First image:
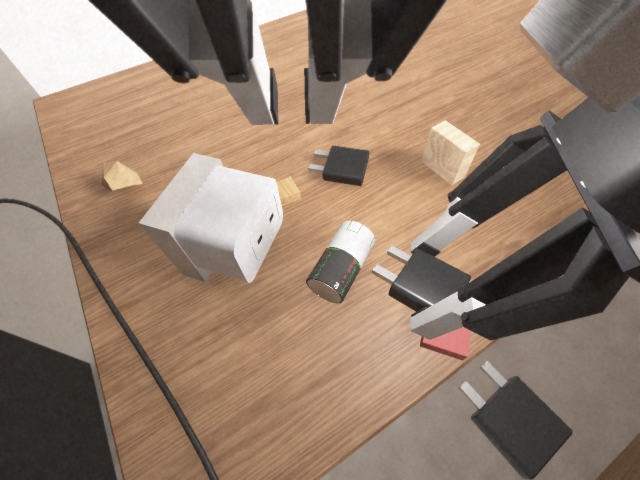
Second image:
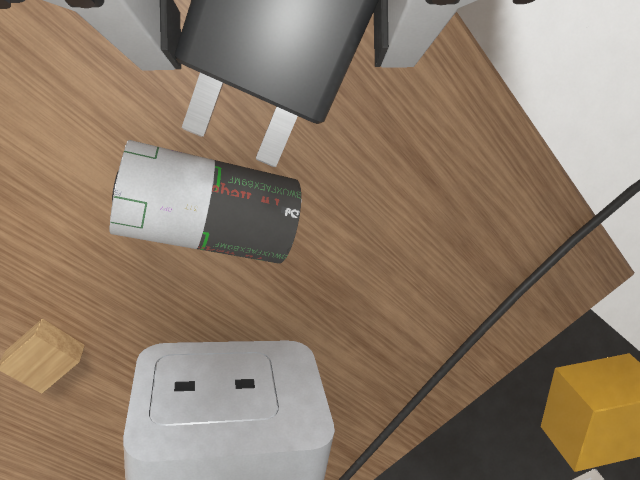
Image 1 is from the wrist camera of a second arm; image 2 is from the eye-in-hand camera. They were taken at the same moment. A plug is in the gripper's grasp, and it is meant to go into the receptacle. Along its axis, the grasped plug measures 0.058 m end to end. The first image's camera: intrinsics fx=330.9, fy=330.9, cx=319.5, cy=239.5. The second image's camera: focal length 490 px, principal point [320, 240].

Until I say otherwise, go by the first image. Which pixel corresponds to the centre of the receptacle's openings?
[265, 228]

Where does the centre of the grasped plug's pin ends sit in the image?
[381, 258]

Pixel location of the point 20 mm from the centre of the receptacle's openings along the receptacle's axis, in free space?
[289, 234]

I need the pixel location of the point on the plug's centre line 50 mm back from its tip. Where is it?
[447, 295]

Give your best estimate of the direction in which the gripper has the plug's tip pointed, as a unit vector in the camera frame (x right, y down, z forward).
[-0.81, -0.46, 0.35]

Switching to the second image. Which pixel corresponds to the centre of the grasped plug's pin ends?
[230, 147]

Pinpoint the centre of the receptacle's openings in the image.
[215, 385]

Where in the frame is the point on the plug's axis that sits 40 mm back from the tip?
[283, 7]

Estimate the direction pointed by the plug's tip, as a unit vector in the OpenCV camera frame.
[-0.41, 0.84, 0.36]

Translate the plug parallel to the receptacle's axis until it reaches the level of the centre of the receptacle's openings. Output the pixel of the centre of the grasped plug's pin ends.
[215, 386]

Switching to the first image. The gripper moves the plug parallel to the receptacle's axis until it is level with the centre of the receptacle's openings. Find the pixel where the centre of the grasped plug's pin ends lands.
[265, 227]

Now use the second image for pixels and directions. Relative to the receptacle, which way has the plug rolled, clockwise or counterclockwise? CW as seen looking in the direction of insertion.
clockwise

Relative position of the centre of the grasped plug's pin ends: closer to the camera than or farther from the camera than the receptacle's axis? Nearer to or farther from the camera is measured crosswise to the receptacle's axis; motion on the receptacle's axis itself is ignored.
closer

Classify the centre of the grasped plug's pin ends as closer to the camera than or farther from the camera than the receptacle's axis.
closer

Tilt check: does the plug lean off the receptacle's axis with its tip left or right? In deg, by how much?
left, 16°

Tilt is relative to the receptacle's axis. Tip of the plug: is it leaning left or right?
Left.

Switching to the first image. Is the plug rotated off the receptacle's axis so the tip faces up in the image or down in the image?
up

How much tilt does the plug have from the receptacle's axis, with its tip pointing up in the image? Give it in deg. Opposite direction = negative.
14
